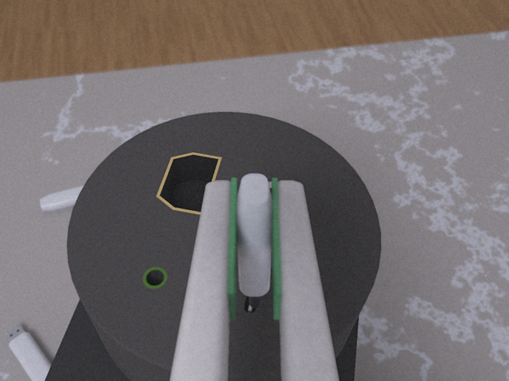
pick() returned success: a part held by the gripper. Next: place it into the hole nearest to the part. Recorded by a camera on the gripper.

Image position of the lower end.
[254, 292]
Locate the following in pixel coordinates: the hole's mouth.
[252, 296]
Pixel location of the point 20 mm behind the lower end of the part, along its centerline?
[254, 245]
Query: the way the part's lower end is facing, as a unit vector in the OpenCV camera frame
[0.00, 0.66, 0.75]
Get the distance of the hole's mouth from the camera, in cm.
13.2 cm
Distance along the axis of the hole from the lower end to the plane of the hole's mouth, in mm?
4.5 mm
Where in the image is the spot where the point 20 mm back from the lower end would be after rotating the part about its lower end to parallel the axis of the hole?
[258, 250]
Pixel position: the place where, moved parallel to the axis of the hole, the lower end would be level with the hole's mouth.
[253, 300]
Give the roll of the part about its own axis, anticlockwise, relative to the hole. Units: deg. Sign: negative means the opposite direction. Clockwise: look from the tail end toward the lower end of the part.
11
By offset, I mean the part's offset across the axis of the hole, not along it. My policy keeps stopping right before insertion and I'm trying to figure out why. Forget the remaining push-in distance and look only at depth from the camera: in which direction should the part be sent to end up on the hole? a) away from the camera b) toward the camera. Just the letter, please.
a
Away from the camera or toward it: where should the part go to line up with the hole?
Away from it
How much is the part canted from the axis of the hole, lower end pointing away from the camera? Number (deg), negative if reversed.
-4
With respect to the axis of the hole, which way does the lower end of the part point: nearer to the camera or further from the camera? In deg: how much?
4 degrees nearer
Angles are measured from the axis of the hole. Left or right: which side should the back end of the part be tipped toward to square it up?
Right
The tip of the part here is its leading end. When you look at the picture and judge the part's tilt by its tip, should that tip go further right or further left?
The tip should go further left.
